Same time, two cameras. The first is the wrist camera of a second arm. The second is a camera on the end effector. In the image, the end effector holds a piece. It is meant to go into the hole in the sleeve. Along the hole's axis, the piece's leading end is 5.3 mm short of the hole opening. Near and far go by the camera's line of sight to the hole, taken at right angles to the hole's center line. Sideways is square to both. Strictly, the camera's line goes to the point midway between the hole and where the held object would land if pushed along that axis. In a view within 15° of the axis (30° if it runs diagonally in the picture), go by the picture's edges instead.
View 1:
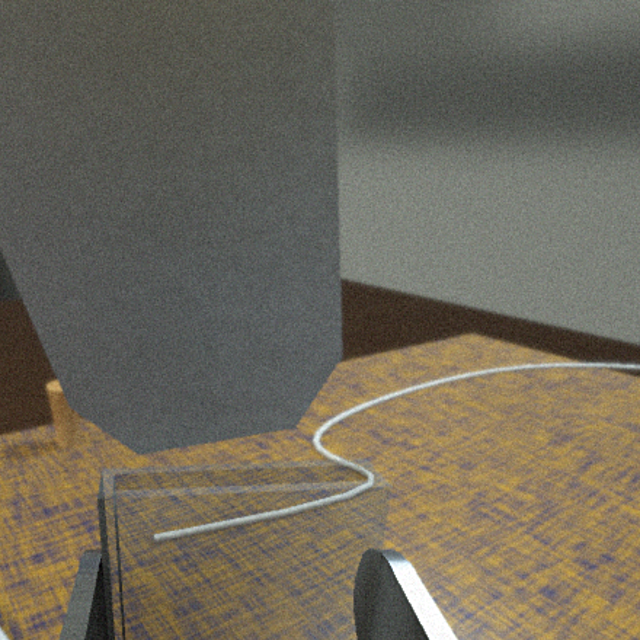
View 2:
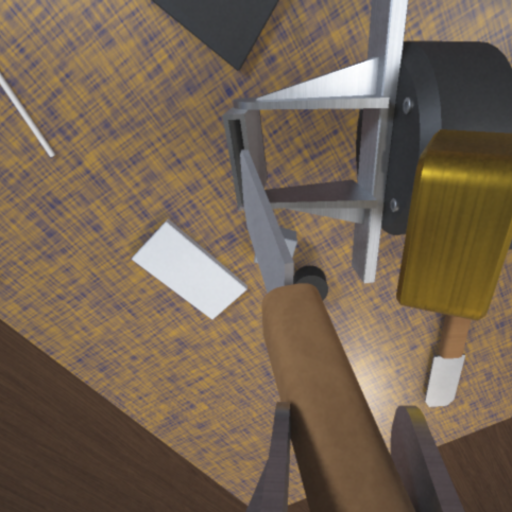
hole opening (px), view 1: x=240, y=477
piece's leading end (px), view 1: x=215, y=438
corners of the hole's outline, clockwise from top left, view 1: x=114, y=474, x=358, y=464, x=372, y=480, x=112, y=490
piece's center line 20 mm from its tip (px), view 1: x=174, y=259
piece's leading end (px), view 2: x=243, y=179
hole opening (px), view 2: x=241, y=165
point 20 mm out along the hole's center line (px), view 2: x=230, y=183
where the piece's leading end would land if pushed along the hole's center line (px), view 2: x=245, y=174
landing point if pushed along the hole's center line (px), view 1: x=214, y=483

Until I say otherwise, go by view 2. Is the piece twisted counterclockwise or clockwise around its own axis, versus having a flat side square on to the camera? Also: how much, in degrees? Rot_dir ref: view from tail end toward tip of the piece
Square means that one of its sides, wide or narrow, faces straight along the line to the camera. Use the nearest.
clockwise, 14 degrees

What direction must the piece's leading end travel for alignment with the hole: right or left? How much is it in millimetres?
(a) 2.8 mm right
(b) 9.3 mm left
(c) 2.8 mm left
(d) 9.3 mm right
c

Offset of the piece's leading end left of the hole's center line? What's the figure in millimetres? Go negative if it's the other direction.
-2.8

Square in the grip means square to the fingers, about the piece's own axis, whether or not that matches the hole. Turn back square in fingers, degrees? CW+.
-2°

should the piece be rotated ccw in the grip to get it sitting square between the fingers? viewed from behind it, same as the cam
yes

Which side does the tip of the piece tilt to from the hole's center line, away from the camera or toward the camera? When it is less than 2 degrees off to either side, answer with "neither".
neither

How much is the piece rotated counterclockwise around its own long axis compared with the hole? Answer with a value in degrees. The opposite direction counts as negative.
-5

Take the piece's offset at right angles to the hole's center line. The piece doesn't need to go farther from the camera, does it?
No, it doesn't.

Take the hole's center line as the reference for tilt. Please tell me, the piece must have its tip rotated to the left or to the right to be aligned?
To the right.

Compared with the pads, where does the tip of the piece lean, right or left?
left

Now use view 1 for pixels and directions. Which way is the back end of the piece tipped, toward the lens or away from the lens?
Toward the lens

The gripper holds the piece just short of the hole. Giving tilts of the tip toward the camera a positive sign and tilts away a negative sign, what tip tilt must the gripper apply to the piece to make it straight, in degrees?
+18°
